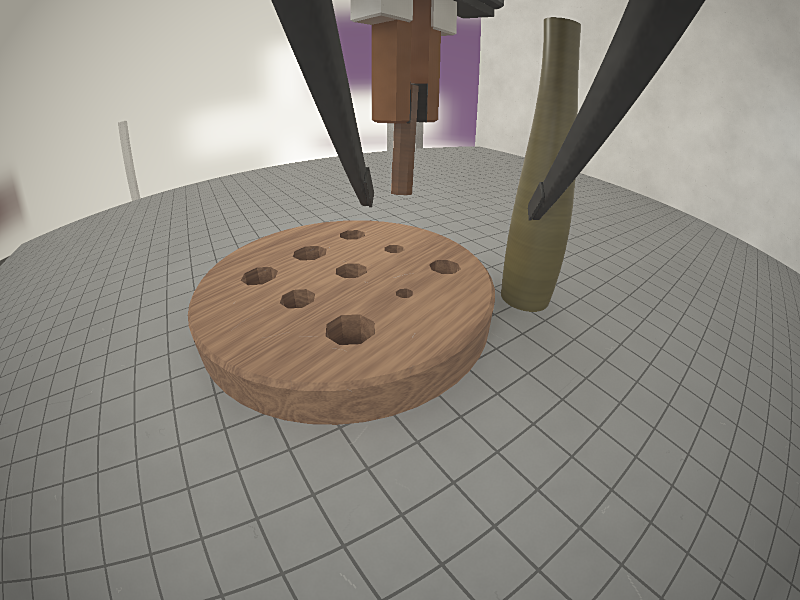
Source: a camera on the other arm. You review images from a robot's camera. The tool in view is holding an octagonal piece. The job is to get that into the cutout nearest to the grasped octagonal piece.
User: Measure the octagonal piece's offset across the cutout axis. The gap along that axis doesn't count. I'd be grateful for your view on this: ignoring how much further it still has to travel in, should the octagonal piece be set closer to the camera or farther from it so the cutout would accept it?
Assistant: farther
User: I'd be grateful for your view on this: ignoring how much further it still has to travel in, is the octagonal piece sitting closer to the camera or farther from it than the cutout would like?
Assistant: closer
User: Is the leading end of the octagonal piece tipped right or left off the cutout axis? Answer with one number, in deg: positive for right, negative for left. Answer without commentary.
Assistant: -2
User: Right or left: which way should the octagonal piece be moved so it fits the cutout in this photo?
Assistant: left
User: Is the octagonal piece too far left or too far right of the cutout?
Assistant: right
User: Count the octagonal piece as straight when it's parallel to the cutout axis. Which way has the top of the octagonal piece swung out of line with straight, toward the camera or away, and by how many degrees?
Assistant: Away from the camera, 6°
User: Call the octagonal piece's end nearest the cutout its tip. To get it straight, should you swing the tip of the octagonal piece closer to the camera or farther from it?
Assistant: farther
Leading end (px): (401, 193)
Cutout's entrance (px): (394, 248)
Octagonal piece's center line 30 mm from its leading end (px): (404, 132)
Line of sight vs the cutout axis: 66 deg
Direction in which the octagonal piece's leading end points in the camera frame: [-0.05, 0.89, 0.44]
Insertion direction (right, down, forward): [-0.01, 0.84, 0.54]
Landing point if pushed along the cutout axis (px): (400, 250)
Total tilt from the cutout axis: 7 deg
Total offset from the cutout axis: 4 mm
